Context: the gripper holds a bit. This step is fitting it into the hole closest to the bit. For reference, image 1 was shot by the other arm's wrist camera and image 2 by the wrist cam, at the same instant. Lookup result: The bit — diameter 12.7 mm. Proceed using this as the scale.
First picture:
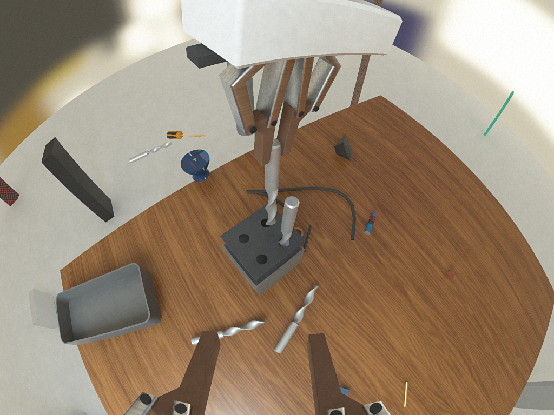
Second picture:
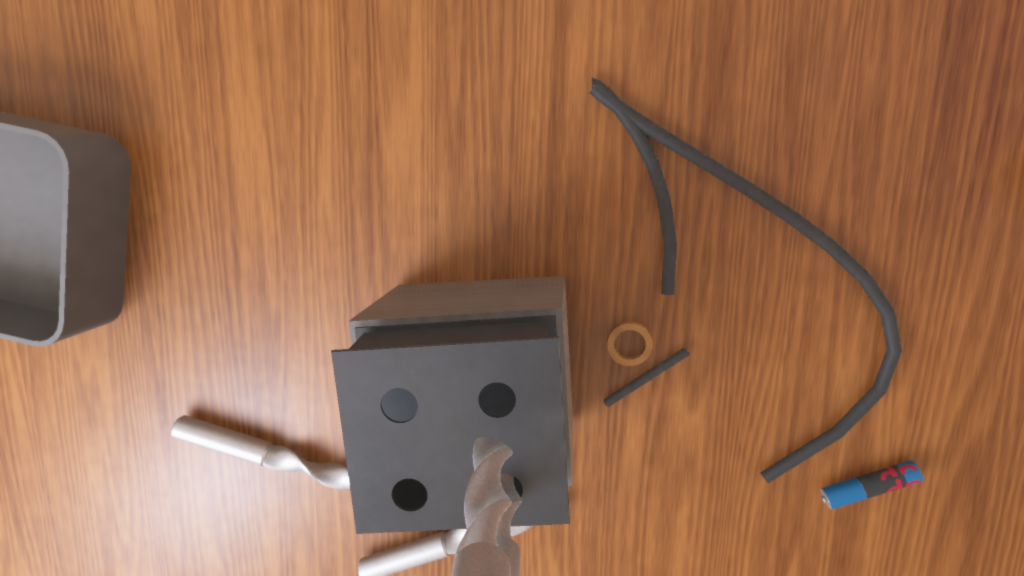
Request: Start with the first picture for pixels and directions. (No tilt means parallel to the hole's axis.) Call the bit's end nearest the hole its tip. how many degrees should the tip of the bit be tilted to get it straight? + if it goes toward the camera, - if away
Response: -3°

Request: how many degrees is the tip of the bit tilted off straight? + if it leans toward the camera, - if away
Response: +3°

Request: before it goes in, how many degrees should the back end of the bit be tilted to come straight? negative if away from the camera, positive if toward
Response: +3°

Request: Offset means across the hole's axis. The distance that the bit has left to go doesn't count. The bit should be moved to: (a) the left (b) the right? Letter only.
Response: a

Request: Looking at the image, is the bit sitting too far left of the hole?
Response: No

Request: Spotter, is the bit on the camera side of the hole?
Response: Yes

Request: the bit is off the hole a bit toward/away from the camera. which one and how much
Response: toward, 8.3 mm
